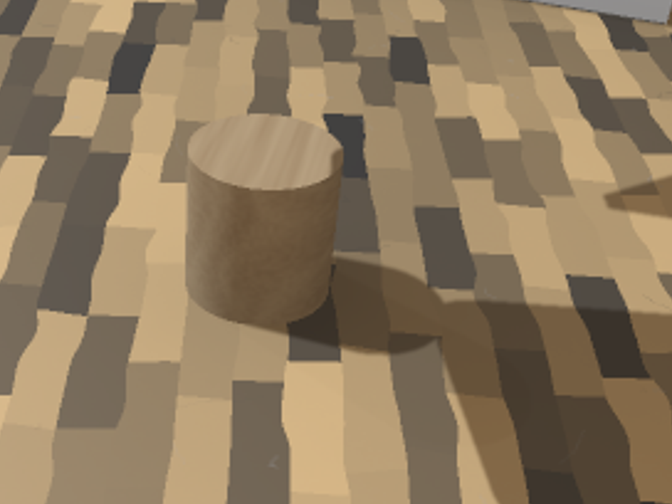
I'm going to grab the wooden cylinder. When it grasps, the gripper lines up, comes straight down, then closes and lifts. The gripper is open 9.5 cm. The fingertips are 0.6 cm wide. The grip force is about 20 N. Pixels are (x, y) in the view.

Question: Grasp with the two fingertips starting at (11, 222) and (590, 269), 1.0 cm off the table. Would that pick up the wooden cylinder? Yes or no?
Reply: Yes
